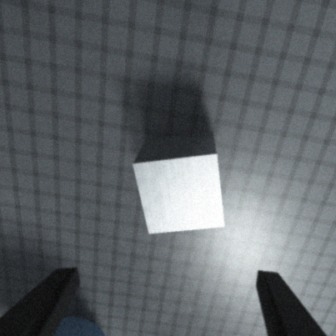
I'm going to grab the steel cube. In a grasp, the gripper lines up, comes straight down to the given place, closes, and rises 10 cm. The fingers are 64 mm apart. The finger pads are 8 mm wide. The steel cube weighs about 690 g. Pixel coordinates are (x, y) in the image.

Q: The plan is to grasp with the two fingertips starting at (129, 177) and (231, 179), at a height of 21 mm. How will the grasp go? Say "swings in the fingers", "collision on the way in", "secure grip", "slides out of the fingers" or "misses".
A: secure grip
